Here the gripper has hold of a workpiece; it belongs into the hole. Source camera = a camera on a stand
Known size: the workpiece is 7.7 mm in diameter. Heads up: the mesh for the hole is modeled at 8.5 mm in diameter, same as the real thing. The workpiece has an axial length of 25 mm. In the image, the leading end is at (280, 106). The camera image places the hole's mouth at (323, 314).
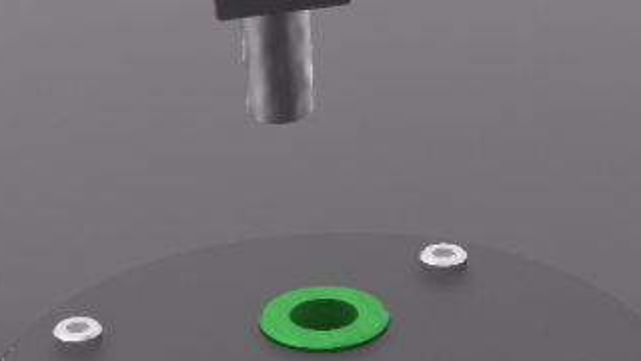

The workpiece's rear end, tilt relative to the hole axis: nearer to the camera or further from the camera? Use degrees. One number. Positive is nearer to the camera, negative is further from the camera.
8
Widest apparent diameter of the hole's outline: 70 px
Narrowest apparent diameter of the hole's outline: 32 px
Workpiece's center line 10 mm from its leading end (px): (276, 28)
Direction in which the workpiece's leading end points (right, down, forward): [0.08, 0.76, 0.65]
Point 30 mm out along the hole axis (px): (318, 80)
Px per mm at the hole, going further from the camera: 3.8
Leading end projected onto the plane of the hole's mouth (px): (287, 316)
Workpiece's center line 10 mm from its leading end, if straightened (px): (277, 23)
